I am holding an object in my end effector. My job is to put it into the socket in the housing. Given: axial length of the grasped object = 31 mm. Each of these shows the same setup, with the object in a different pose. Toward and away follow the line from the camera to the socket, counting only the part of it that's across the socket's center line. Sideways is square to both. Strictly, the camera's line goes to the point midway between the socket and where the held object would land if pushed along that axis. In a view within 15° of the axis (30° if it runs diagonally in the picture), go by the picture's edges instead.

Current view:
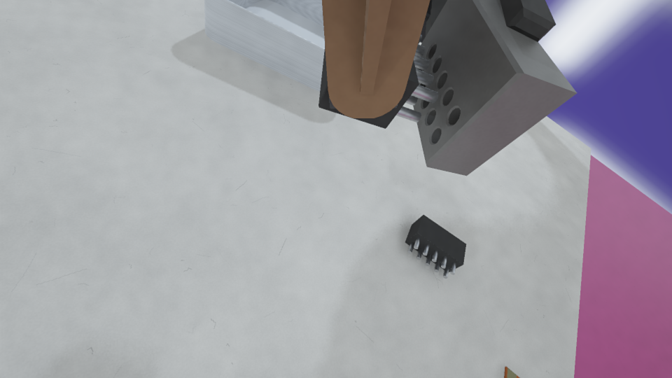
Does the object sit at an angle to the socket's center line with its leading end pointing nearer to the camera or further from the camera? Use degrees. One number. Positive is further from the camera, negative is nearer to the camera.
0
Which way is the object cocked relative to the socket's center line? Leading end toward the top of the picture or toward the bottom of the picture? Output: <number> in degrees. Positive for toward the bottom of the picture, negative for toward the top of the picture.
3
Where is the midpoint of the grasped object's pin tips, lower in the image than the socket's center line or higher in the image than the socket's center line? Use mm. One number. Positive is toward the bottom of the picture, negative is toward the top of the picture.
-3
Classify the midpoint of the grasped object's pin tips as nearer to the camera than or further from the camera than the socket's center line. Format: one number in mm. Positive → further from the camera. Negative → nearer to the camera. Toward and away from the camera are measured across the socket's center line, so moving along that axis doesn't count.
7
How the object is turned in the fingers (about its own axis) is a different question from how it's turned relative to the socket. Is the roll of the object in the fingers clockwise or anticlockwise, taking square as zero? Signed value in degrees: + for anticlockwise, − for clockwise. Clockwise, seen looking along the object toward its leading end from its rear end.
0
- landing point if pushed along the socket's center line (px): [427, 79]

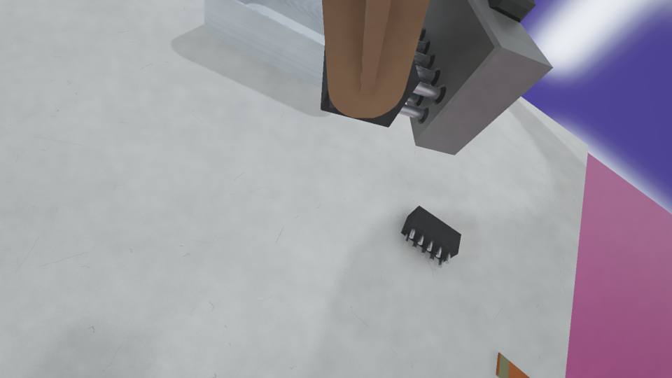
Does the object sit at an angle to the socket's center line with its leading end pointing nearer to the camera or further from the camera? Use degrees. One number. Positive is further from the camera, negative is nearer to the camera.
0
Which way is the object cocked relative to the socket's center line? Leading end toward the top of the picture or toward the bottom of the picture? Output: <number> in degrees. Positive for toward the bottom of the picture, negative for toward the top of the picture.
0
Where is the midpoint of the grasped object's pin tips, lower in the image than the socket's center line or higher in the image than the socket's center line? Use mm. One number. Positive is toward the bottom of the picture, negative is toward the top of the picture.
0
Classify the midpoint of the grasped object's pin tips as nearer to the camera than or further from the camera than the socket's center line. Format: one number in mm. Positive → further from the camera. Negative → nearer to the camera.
0
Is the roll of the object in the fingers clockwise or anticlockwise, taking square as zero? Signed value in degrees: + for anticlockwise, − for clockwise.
0
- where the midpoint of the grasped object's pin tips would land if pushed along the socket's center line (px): [422, 73]

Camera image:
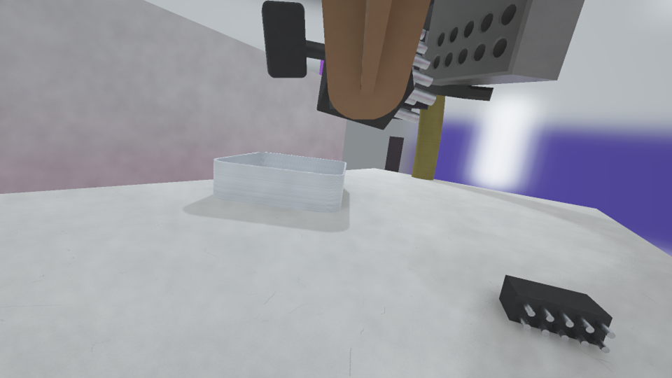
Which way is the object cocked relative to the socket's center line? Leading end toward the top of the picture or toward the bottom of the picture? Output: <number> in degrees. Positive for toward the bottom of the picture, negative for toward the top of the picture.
11
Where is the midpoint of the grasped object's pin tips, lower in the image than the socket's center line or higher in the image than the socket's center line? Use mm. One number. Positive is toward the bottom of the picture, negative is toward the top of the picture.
11
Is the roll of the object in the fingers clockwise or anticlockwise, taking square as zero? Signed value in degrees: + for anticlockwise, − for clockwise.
-5
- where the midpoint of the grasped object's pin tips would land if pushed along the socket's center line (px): [457, 79]

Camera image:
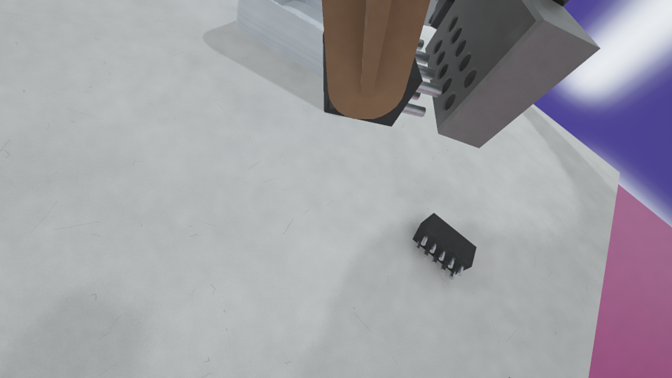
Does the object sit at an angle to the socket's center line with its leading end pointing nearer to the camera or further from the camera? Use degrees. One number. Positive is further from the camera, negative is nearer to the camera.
8
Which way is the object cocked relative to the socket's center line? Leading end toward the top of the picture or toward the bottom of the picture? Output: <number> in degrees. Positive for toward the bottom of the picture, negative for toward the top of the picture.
-4
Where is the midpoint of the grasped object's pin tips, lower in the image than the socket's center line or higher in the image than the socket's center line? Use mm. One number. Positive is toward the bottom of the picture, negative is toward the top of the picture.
6
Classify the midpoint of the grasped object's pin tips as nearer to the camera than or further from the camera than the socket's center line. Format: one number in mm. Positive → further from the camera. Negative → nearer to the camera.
3
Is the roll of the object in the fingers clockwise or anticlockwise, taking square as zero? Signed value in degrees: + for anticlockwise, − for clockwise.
0
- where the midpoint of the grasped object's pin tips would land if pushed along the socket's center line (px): [437, 77]

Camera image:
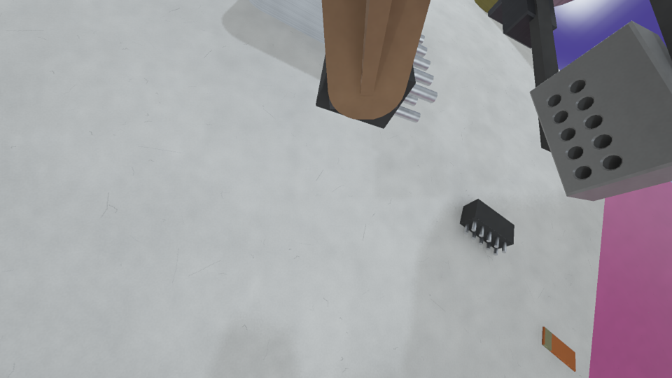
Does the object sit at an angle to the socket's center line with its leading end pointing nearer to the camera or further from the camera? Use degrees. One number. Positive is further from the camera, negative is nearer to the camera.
-6
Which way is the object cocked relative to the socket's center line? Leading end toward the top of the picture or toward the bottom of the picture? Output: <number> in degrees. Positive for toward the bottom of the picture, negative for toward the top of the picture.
4
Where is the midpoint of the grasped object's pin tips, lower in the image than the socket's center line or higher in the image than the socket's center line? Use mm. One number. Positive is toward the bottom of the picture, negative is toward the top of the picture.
-1
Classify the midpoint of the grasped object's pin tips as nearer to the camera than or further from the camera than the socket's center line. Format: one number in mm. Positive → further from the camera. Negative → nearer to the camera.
13
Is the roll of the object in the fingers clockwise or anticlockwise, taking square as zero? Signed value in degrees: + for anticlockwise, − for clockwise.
0
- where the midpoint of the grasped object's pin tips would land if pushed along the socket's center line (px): [548, 116]

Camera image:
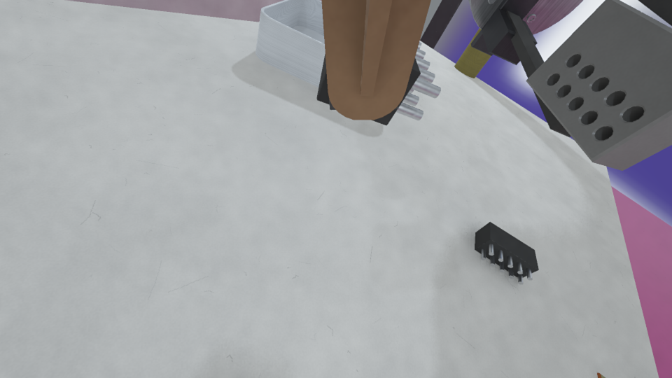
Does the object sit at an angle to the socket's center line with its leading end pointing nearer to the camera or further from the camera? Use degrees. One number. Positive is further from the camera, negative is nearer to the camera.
-4
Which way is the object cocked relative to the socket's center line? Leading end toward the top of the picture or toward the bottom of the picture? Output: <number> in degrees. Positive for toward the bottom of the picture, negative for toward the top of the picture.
4
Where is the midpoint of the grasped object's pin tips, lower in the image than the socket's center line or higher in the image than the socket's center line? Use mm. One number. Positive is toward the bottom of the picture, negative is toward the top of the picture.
12
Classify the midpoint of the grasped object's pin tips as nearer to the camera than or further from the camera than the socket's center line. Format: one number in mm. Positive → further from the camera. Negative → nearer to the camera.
5
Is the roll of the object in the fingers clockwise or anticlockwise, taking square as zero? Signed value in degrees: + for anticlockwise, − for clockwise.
7
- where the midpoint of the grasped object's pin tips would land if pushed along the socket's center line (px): [551, 121]
